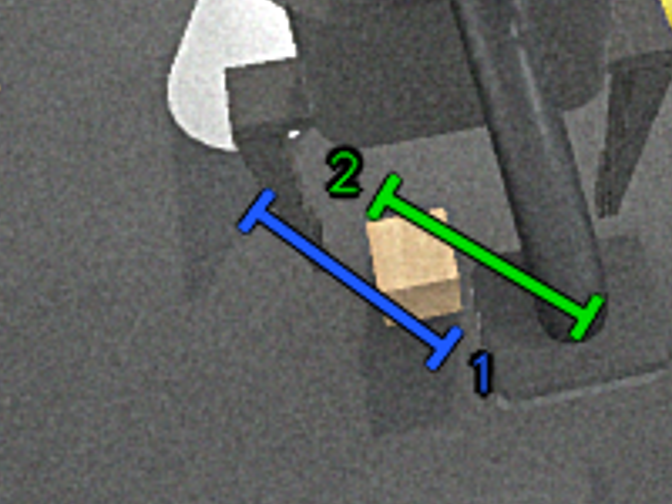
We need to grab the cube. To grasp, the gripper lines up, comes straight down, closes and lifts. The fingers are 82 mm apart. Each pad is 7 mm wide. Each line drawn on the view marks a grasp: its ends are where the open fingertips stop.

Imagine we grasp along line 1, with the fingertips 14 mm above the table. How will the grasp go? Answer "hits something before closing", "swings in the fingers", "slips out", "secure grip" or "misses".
slips out
